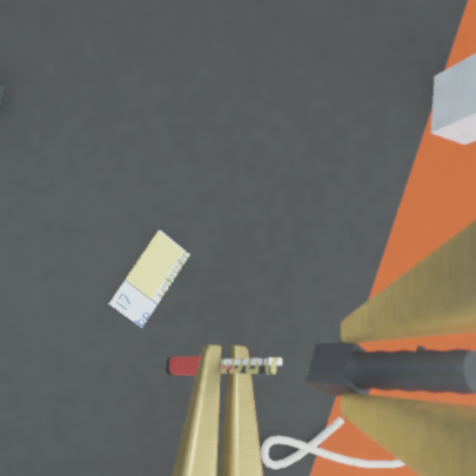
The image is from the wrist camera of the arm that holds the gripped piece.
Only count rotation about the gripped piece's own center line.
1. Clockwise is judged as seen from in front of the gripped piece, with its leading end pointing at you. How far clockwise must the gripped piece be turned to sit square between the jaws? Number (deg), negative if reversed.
22
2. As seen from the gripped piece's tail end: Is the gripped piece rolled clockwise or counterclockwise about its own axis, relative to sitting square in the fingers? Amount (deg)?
22 degrees clockwise
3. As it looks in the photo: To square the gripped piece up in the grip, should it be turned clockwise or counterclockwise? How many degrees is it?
22 degrees counterclockwise
